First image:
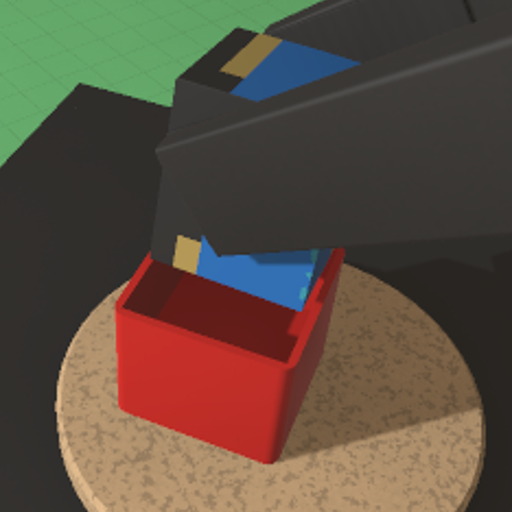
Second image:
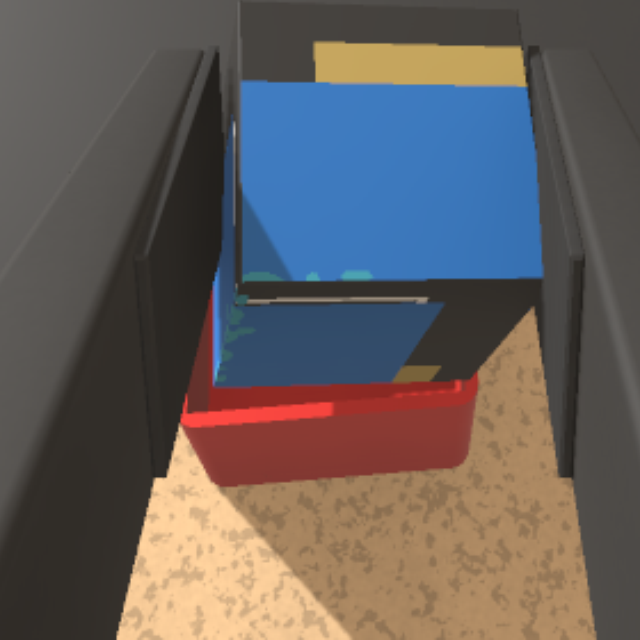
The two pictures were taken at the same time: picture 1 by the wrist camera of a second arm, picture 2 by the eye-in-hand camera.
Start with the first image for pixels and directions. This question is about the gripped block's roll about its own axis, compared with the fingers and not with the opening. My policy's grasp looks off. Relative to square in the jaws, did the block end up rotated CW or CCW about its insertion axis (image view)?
CCW

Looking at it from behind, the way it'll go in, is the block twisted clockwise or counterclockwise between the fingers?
counterclockwise

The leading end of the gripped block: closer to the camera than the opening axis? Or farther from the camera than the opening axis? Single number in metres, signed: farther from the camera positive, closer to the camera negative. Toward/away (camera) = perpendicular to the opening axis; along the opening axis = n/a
+0.0014

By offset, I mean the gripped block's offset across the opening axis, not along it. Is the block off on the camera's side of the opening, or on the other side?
the other side

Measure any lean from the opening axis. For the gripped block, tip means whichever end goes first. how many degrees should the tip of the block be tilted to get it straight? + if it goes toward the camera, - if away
-10°

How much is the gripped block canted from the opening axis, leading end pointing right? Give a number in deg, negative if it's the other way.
-5

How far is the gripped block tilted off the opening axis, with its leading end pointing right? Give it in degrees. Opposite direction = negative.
-5
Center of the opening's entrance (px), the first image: [233, 277]
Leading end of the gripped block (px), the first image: [249, 246]
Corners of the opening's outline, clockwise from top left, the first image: [189, 205], [338, 249], [286, 363], [121, 307]
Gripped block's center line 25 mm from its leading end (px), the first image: [282, 101]
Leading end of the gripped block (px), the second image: [337, 259]
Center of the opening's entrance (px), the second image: [321, 268]
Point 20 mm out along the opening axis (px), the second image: [308, 186]
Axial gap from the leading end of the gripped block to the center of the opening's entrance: 0.0059 m
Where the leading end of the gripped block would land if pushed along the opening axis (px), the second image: [340, 281]
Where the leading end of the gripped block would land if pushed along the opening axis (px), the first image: [246, 273]

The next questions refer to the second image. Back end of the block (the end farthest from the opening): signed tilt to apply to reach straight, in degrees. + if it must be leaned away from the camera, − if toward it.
3°

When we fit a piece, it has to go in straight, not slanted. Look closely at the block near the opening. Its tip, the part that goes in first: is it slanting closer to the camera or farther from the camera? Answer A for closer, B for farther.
B
